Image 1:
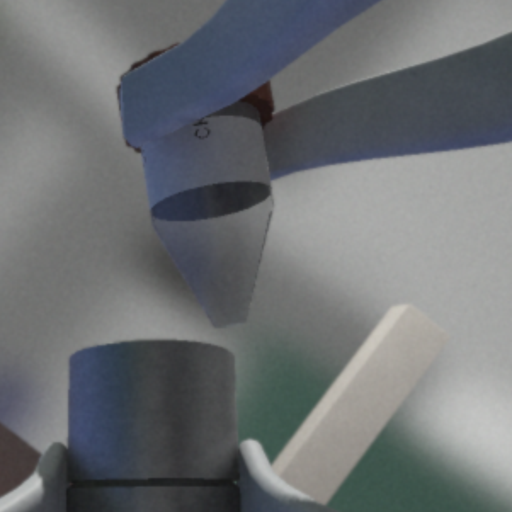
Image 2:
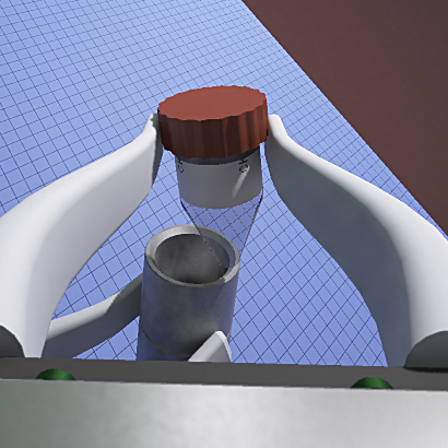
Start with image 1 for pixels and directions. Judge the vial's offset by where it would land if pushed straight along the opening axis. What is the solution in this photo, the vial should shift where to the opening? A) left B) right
A
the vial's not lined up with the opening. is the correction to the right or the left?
to the left
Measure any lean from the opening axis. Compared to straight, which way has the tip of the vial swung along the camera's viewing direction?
Away from the camera
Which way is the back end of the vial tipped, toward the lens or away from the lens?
Toward the lens
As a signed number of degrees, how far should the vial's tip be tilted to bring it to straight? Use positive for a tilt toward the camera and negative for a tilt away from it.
+9°
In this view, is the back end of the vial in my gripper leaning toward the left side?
Yes
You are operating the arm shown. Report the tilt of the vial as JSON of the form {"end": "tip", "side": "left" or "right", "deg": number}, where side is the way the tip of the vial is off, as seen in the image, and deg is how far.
{"end": "tip", "side": "right", "deg": 7}
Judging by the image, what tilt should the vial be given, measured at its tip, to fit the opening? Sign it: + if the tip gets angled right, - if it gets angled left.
-7°
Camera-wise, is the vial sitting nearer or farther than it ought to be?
farther
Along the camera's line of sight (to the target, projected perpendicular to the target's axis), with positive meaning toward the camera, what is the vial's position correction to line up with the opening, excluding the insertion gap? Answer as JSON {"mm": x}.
{"mm": 2.2}
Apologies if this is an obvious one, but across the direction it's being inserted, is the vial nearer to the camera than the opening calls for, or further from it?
further
